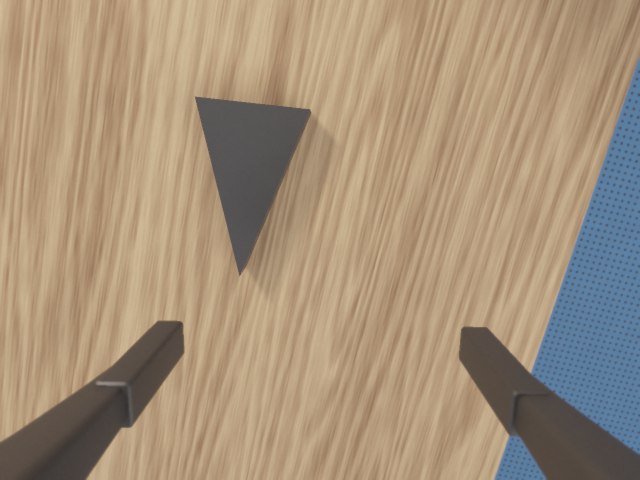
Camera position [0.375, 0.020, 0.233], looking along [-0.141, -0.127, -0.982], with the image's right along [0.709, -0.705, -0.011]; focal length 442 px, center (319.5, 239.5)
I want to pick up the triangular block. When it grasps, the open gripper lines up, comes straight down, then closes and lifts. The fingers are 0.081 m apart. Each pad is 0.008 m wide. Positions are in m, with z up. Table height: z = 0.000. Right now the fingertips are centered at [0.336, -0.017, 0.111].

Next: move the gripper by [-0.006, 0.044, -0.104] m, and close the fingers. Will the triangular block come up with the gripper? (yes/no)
yes

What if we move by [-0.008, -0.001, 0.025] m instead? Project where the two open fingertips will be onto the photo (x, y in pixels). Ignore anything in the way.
[135, 404] and [469, 411]

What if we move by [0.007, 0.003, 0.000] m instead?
[192, 315] and [470, 320]
